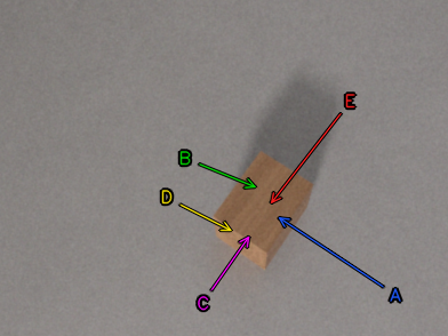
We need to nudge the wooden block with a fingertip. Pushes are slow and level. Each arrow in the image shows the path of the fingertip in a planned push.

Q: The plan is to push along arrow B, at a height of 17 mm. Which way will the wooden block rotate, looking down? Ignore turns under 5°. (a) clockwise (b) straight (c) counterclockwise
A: a
